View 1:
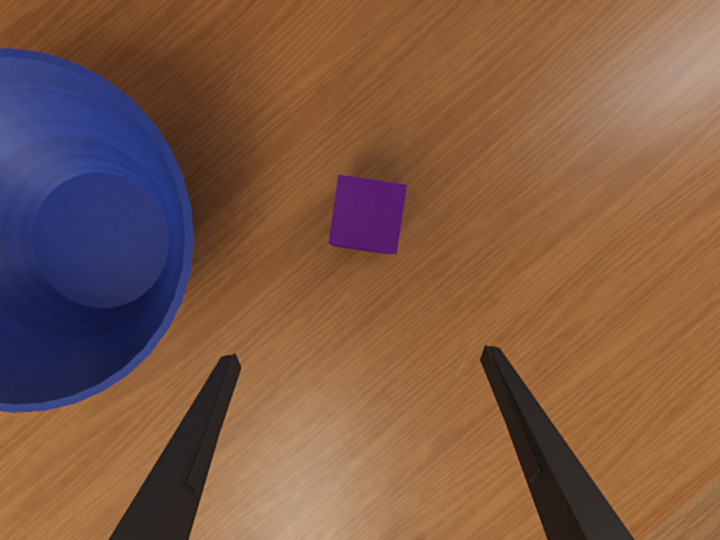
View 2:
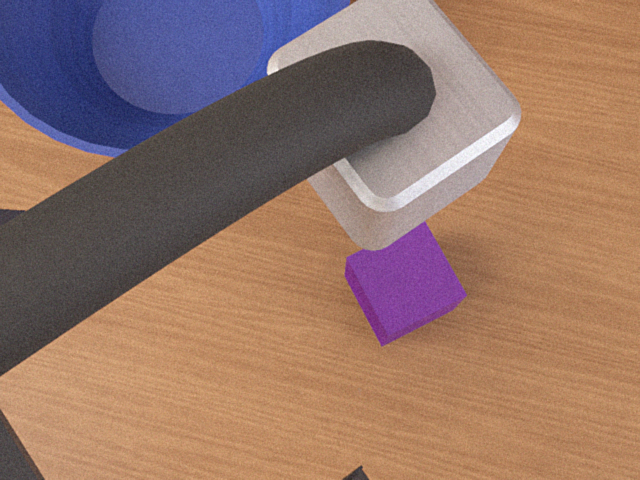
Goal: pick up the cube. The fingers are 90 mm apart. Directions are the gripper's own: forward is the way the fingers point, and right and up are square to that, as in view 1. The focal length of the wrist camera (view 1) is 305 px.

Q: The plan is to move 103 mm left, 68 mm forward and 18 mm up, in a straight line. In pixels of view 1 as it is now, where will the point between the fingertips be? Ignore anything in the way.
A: [156, 231]

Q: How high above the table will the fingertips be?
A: 14 mm

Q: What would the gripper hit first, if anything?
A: The bowl

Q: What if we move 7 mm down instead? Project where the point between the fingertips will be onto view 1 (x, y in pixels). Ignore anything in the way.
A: [361, 367]

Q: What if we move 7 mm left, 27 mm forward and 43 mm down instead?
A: [348, 365]

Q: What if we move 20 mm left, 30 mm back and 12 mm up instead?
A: [289, 425]

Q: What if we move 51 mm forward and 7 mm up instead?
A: [357, 260]

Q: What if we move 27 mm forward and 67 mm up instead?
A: [354, 148]

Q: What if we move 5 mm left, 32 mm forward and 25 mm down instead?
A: [349, 334]

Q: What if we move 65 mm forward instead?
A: [357, 256]
